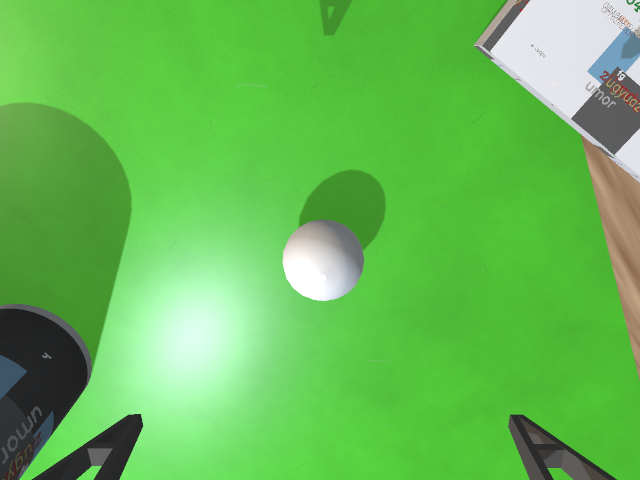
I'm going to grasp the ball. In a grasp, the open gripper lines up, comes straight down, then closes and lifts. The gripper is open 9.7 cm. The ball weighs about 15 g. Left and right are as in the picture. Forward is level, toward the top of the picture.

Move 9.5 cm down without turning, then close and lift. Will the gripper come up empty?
No.
